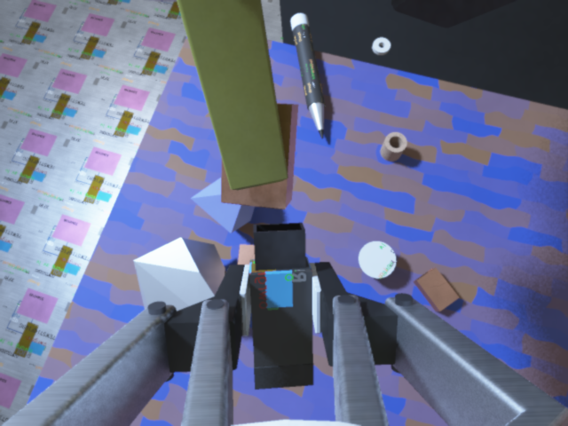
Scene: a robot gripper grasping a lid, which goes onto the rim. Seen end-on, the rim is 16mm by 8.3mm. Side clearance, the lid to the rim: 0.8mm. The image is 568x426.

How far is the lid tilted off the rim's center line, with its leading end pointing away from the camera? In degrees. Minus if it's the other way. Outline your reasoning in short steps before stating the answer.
Leading end at [257, 201]
10 mm back along its center line: [258, 169]
If it were straight, that would be at [256, 169]
The difference has a component of 0.1 px towards the camera
At about 0.53 px/mm, that's 0.1 / 0.53 = 0.2 mm
Its back end leans asin(0.2 / 10) = 1° that way, so its leading end points away from the camera
Final answer: 1
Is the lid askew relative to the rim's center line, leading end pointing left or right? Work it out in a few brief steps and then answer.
Leading end at [257, 201]
10 mm back along its center line: [258, 169]
If it were straight, that would be at [256, 169]
The difference has a component of 2.8 px right
At about 3.3 px/mm, that's 2.8 / 3.3 = 0.8 mm
Its back end leans asin(0.8 / 10) = 5° that way, so its leading end points left
Final answer: Left
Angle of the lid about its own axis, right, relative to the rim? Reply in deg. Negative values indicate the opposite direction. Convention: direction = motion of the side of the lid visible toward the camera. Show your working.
Across its leading end, its midline runs from [227, 198] to [288, 205]
Matched to the rim, that would run from [225, 200] to [289, 202]
So it's rolled about 15° left
Final answer: -15
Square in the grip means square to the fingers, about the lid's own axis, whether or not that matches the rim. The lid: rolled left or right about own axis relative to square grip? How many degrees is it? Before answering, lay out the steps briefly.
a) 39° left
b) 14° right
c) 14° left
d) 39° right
Across its leading end, its midline runs from [227, 198] to [288, 205]
Square in the fingers, that would run from [225, 200] to [289, 202]
So it's rolled about 14° left
Final answer: c
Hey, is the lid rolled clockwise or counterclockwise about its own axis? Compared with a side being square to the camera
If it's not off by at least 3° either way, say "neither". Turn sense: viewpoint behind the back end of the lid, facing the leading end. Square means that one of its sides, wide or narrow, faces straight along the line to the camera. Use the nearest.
Clockwise
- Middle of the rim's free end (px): [278, 227]
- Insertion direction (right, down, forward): [0.03, 0.96, 0.27]
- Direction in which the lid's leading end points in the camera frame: [-0.06, 0.96, 0.28]
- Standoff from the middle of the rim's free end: 8.6 mm
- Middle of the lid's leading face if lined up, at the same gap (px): [277, 200]
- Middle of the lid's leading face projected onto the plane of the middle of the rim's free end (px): [258, 228]
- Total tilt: 5°
